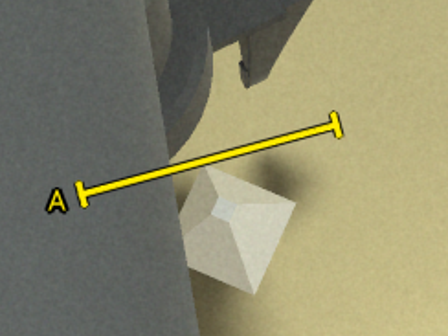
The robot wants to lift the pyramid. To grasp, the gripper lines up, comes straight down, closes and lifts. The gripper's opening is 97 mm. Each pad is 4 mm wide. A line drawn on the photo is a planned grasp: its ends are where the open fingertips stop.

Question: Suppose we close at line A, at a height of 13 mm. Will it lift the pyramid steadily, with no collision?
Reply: No
